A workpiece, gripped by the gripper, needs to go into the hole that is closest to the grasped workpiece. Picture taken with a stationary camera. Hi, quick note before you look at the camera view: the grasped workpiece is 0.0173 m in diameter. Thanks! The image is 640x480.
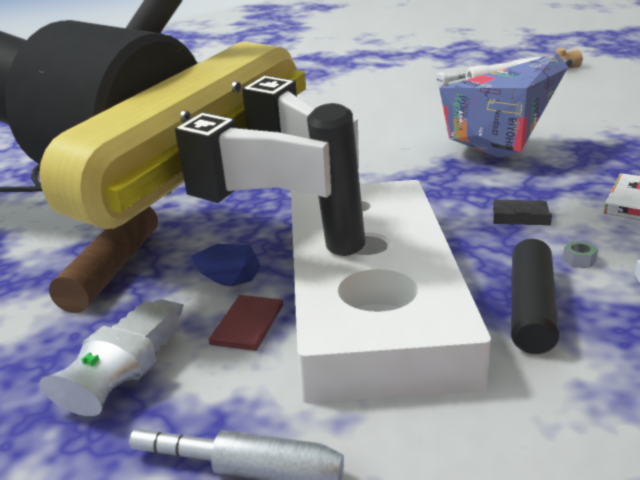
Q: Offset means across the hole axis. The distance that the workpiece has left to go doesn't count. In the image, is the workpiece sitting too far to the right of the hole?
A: No
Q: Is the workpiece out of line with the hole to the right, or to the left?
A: left
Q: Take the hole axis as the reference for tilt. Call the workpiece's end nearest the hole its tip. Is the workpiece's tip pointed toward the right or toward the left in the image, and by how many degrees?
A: Toward the right, 4°
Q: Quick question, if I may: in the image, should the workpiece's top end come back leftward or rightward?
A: It should come back 4° rightward.
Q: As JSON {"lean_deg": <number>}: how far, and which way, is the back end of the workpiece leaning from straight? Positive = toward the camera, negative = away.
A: {"lean_deg": 12}
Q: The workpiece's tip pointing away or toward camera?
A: away
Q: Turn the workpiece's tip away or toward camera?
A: toward
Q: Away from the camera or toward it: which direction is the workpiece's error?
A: Toward the camera.
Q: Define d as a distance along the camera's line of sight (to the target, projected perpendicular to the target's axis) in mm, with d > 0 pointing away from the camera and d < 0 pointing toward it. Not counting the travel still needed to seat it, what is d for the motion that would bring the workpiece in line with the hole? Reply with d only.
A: 4.4
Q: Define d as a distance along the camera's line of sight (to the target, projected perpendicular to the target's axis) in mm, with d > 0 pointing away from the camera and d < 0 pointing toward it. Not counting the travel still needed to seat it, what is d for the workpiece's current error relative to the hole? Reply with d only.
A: -4.4
